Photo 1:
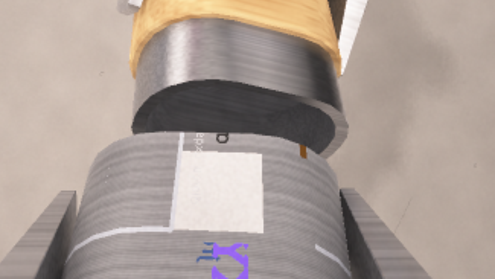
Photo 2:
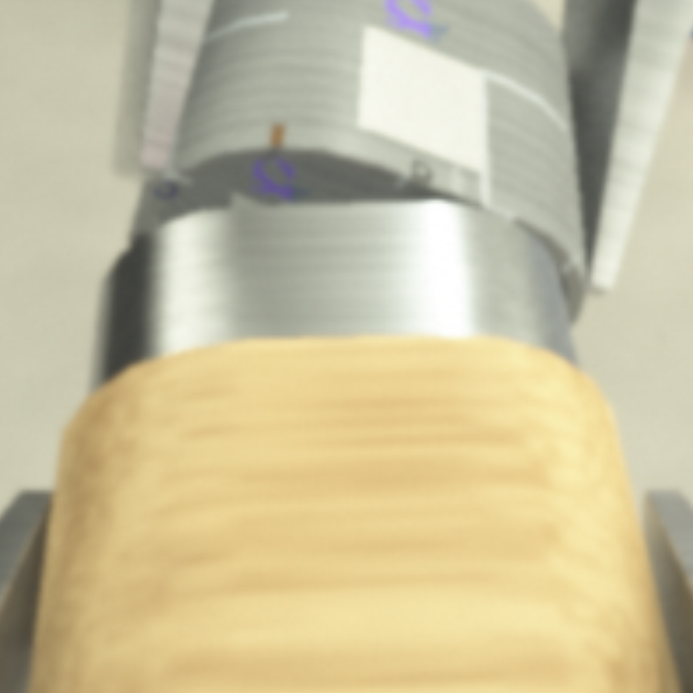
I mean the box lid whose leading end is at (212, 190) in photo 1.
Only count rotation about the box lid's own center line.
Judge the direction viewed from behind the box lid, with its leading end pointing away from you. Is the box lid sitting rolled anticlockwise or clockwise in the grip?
anticlockwise
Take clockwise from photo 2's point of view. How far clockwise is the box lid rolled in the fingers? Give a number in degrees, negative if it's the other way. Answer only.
3
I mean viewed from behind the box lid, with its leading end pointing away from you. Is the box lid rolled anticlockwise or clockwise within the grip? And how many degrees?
anticlockwise, 3°
